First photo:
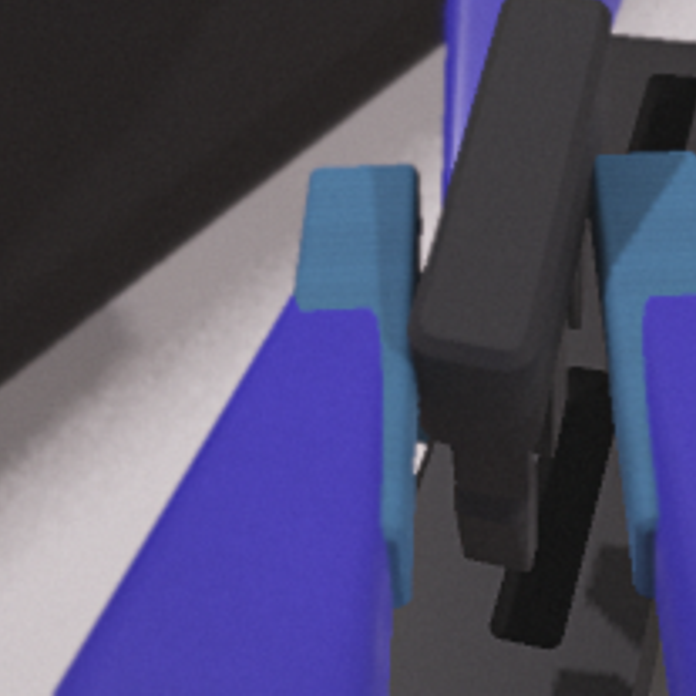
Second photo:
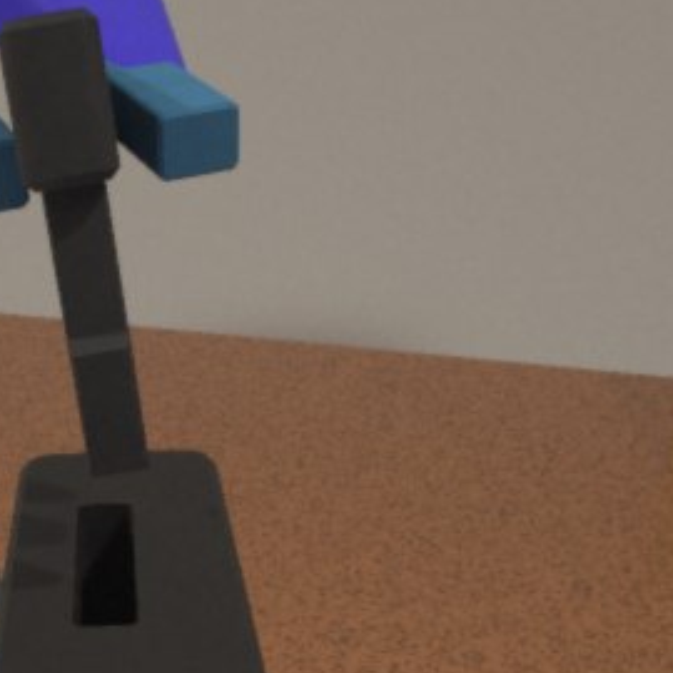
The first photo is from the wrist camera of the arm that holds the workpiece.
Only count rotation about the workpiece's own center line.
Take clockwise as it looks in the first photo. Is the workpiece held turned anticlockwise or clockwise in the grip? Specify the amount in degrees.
clockwise, 14.6 deg
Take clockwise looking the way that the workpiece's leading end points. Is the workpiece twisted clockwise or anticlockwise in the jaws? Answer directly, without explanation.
clockwise
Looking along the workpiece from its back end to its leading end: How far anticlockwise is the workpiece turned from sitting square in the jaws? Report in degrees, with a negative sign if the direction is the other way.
-14.6
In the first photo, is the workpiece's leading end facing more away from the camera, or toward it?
away
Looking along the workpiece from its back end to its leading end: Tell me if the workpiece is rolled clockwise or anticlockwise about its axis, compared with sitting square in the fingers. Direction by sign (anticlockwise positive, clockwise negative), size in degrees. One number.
-14.6
